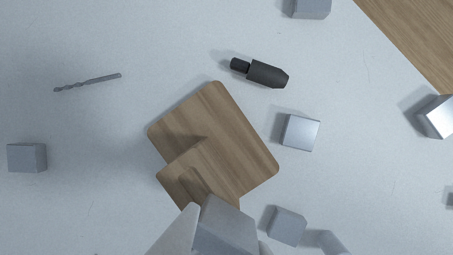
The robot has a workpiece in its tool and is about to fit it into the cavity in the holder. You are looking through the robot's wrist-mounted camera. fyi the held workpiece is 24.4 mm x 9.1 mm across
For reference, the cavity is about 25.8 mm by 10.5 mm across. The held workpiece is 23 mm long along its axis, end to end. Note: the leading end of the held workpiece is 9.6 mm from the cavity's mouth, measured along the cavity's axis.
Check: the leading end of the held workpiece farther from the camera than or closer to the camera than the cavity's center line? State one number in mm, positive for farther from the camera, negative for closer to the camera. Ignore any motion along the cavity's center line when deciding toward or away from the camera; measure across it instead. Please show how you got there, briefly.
Leading end at [228, 213], cavity at [197, 193]
Gap along the axis ≈ 9.6 mm
Pushed straight in, it lands at [228, 202]
Its miss has a component of 1.4 px farther from the camera
Scale that way ≈ 1.84 px/mm
Offset = 1.4 / 1.84 = 0.8 mm
So: 0.8
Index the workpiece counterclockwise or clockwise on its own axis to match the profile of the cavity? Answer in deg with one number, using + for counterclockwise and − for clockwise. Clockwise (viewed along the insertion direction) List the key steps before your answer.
Across its leading end, its midline runs from [206, 200] to [249, 226]
Matched to the cavity, that would run from [213, 193] to [242, 234]
So it's rolled about 25° counterclockwise
So: -25
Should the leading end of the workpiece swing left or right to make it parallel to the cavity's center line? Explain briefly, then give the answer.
Leading end at [228, 213]
20 mm back along its center line: [223, 246]
If it were straight, that would be at [226, 249]
The difference has a component of 3.0 px left
At about 2.95 px/mm, that's 3.0 / 2.95 = 1.0 mm
Its rear end leans asin(1.0 / 20) = 3° that way, so its leading end points right
So: left
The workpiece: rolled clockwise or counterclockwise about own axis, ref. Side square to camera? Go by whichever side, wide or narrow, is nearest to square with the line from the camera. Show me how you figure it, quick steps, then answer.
Across its leading end, its midline runs from [206, 200] to [249, 226]
Square to the camera, that would run from [203, 209] to [252, 217]
So it's rolled about 23° clockwise
So: clockwise
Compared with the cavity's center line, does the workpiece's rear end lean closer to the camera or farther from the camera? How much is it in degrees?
closer, 3°
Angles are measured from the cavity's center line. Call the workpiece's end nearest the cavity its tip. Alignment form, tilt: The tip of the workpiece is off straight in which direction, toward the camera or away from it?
The tip is off straight by 3° away from the camera.
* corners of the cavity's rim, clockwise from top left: [175, 178], [191, 167], [220, 207], [204, 218]
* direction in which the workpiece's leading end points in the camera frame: [0.08, -0.03, 1.00]
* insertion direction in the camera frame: [0.04, -0.09, 1.00]
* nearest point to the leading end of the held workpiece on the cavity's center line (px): [193, 203]
